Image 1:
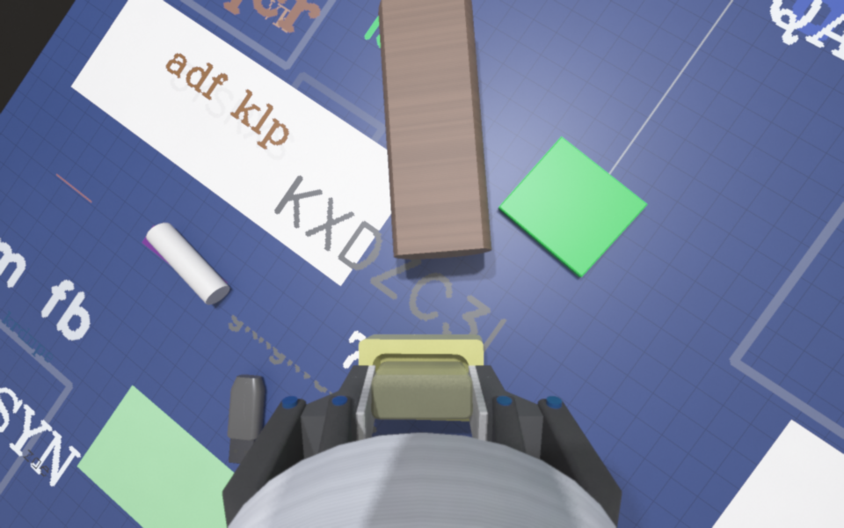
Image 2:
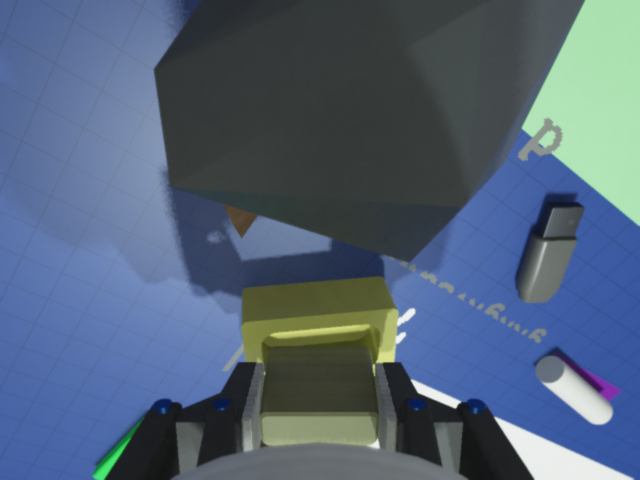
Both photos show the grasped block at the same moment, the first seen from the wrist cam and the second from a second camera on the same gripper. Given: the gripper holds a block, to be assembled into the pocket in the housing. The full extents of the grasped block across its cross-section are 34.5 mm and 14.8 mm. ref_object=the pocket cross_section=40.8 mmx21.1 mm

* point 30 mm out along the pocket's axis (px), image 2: (334, 424)
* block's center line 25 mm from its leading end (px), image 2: (319, 422)

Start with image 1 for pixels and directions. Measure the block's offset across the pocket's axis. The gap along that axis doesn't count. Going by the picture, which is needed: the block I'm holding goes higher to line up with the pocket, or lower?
lower

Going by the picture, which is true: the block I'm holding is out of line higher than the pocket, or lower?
higher
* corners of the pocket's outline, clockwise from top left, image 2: (259, 334), (381, 323), (377, 367), (264, 379)
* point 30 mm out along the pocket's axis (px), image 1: (408, 399)
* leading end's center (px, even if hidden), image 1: (422, 379)
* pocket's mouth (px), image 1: (420, 379)
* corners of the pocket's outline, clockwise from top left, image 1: (372, 353), (469, 354), (470, 406), (372, 404)

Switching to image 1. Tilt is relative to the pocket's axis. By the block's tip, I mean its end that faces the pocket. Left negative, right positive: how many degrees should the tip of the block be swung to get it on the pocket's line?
7°

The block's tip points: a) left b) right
a
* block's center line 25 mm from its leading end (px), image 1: (422, 395)
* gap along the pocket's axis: 0.003 m
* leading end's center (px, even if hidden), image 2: (319, 360)

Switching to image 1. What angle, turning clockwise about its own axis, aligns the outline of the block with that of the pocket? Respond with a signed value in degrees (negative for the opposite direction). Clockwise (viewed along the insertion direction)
-1
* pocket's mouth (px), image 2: (321, 351)
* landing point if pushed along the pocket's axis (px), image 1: (422, 377)
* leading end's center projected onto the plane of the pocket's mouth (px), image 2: (318, 353)
